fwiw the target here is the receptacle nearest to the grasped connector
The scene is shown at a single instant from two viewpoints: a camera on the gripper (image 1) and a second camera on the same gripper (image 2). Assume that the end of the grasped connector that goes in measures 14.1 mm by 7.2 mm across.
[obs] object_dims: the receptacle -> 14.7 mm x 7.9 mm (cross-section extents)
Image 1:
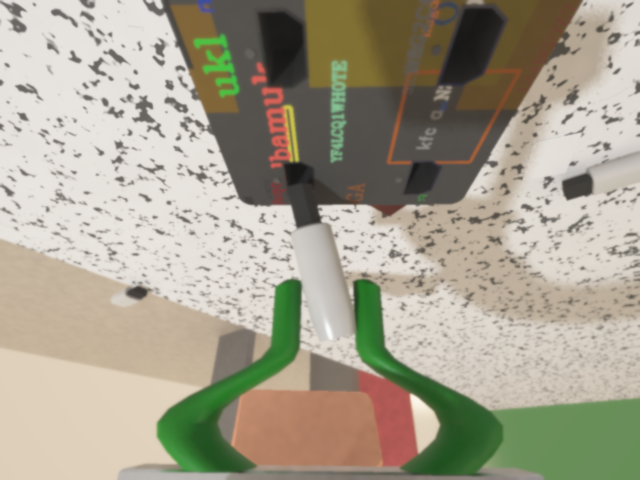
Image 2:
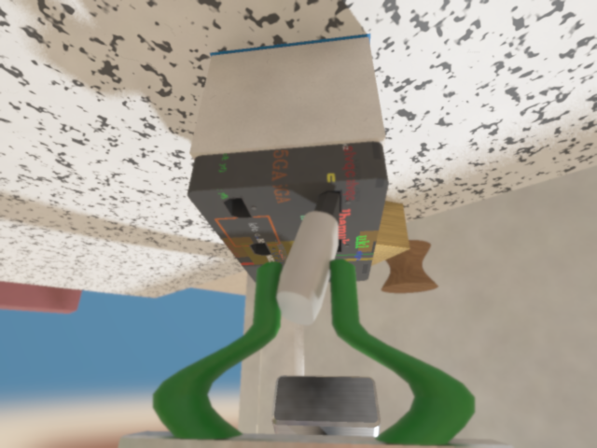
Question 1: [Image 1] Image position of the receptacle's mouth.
(299, 179)
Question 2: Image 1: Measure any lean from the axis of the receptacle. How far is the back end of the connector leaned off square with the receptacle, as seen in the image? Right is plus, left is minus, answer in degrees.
16°
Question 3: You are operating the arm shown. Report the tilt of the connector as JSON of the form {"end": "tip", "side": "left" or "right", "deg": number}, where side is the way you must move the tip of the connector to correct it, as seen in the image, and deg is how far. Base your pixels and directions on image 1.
{"end": "tip", "side": "right", "deg": 16}
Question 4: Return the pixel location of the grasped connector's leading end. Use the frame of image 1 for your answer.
(300, 192)
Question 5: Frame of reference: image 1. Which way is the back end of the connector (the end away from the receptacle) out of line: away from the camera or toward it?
Away from the camera
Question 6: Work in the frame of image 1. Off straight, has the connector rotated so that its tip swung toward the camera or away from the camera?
Toward the camera
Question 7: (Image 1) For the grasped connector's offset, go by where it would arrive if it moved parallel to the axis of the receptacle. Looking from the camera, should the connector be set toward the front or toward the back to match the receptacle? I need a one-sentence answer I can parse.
It should be set toward the front.
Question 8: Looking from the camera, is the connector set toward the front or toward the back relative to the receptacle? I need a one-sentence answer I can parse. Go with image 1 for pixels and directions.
It is set toward the back.
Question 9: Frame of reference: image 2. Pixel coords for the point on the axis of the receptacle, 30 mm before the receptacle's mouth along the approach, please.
(333, 279)
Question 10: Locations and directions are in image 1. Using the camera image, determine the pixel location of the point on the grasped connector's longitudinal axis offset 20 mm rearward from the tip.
(316, 256)
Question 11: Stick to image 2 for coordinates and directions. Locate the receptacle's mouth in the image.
(330, 202)
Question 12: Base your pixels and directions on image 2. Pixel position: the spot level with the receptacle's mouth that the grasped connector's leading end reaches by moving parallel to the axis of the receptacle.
(329, 199)
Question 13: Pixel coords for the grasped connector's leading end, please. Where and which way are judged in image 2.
(330, 206)
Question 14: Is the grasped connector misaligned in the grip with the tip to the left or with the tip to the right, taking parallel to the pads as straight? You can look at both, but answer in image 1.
Left
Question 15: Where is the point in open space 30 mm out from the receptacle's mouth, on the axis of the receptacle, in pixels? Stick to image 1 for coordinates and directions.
(295, 272)
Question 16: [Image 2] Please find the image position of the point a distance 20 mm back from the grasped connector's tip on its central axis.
(316, 247)
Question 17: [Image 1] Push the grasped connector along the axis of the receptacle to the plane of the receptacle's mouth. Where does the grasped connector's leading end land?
(300, 184)
